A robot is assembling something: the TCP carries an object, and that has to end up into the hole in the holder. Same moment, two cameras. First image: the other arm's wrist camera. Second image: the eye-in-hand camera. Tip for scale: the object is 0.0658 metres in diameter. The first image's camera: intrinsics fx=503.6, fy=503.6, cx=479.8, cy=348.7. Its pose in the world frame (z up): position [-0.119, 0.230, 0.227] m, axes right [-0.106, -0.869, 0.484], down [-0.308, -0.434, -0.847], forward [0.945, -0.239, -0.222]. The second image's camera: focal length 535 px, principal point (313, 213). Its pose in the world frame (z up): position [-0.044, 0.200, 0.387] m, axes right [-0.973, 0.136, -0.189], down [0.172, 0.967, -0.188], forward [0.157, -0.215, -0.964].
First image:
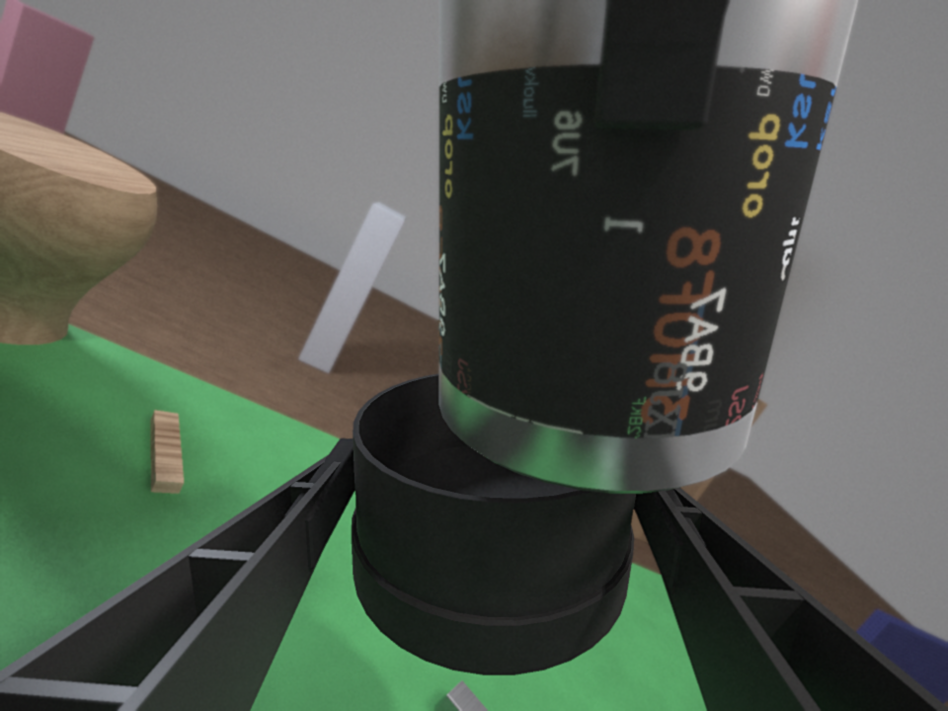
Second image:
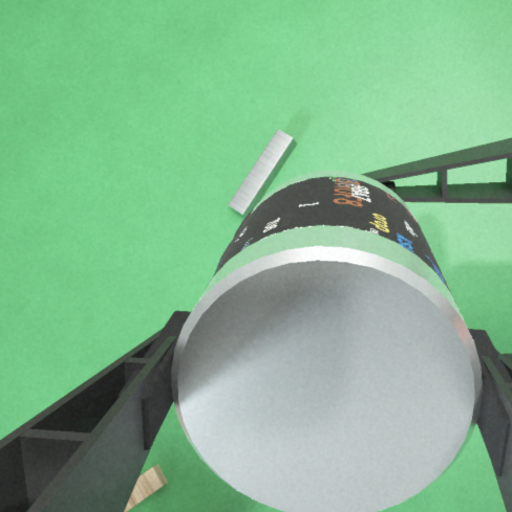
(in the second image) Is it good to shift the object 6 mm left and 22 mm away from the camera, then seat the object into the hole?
Not yet. Tilt the object's back end 3° left, pivoting on its leading end. Then make that move, and guide it straight in.
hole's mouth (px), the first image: (497, 419)
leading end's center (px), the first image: (584, 408)
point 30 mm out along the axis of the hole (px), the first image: (503, 304)
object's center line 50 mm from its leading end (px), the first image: (611, 175)
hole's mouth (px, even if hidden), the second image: (304, 300)
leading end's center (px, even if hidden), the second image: (331, 261)
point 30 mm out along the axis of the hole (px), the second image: (293, 339)
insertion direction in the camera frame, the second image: [0.11, -0.27, 0.96]
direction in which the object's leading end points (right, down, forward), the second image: [0.05, -0.27, 0.96]
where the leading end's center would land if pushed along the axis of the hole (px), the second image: (333, 251)
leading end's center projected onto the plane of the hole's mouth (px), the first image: (580, 445)
